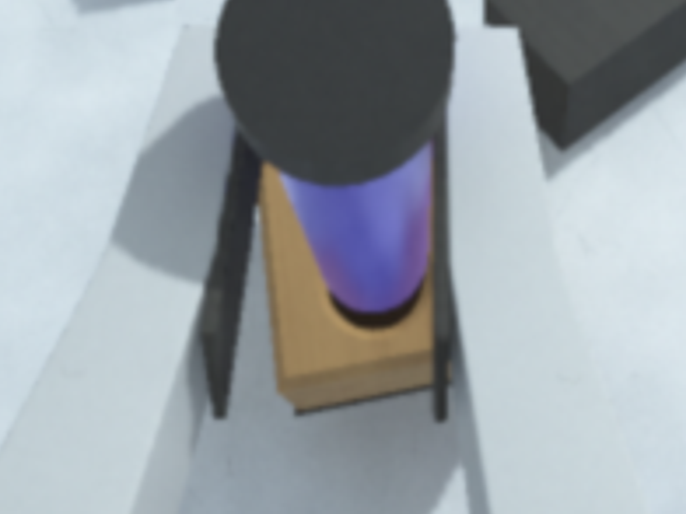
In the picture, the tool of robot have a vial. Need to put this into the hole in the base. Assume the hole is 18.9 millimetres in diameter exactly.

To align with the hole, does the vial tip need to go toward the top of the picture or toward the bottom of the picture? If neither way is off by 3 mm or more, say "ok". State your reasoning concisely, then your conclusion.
Tip at (373, 252), hole at (374, 274)
Gap along the axis ≈ 27.8 mm
Pushed straight in, it lands at (377, 278)
Its miss has a component of 4.5 px toward the bottom of the picture
Scale that way ≈ 5.81 px/mm
Offset = 4.5 / 5.81 = 0.8 mm
=> ok
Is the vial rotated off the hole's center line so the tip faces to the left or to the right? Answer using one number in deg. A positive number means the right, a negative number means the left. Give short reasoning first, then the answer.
Tip at (373, 252)
50 mm back along its center line: (360, 183)
If it were straight, that would be at (360, 183)
The difference has a component of 0.0 px to the right
At about 7.6 px/mm, that's 0.0 / 7.6 = 0.0 mm
Its tail end leans asin(0.0 / 50) = 0° that way
=> 0
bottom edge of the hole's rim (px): (373, 330)
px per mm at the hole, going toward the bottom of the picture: 5.8
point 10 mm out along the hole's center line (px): (372, 265)
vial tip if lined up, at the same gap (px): (369, 247)
